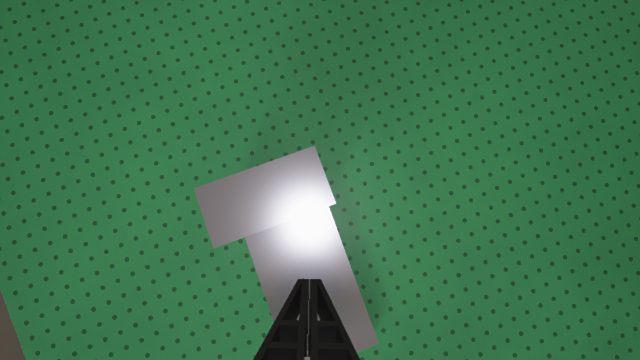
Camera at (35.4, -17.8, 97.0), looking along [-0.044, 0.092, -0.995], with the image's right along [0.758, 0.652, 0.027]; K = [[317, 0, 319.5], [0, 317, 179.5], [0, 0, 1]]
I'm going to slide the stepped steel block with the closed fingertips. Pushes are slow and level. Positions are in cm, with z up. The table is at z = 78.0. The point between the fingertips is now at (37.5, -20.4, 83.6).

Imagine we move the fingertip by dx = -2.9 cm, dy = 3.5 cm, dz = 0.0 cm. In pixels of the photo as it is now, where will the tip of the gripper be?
(311, 181)

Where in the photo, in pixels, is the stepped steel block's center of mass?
(290, 236)

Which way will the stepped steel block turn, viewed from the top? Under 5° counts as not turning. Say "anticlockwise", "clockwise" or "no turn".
anticlockwise

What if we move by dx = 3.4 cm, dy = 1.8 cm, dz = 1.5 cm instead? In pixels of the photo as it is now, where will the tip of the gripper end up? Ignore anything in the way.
(412, 325)

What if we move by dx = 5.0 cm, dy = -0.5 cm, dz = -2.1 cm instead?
(383, 359)
